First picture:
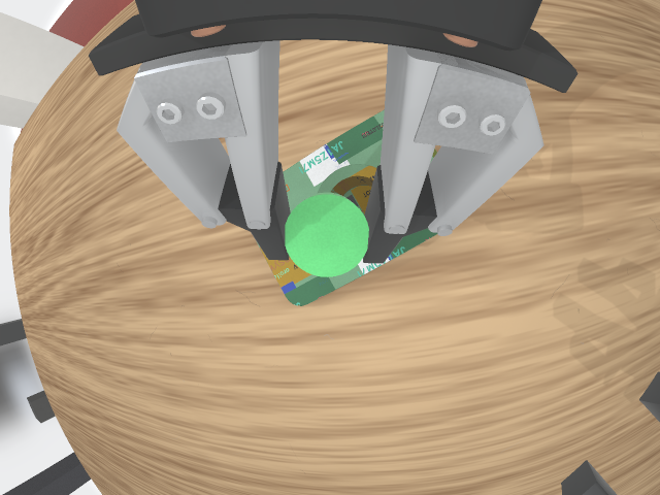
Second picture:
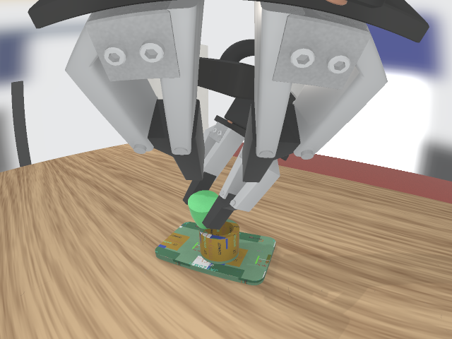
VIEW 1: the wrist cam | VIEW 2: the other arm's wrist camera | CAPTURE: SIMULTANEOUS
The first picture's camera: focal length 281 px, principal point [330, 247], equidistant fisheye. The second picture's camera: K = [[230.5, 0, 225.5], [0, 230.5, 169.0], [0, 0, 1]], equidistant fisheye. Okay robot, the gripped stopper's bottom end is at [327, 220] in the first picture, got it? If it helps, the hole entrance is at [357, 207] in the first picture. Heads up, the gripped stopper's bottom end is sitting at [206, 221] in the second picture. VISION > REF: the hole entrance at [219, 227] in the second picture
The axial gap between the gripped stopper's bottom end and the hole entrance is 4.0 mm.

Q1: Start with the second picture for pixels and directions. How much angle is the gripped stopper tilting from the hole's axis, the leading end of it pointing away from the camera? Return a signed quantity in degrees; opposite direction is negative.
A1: 19
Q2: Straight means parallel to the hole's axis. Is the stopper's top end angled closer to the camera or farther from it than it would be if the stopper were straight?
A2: It's angled closer to the camera.
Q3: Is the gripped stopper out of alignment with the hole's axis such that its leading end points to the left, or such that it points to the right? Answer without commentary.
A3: Right
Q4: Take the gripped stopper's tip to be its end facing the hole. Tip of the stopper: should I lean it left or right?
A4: Left.
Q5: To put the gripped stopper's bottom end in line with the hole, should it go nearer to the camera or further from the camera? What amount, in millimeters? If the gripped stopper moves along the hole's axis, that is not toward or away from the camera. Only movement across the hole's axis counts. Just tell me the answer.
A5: 7.2 mm nearer
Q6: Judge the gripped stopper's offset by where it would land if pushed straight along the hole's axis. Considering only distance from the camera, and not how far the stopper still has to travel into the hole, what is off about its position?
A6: It is too far from the camera
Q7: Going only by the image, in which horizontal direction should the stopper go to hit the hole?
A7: Rightward
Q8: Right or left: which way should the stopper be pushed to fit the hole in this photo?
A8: It should be pushed to the right.
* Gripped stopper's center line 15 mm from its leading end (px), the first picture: [326, 228]
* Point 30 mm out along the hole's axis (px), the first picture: [345, 201]
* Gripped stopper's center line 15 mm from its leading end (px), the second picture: [205, 210]
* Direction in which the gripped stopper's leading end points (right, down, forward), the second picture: [0.04, 0.81, 0.58]
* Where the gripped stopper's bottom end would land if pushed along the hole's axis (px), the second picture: [206, 224]
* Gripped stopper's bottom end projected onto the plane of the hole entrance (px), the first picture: [329, 220]
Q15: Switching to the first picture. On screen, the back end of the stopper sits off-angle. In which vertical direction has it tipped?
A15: Down
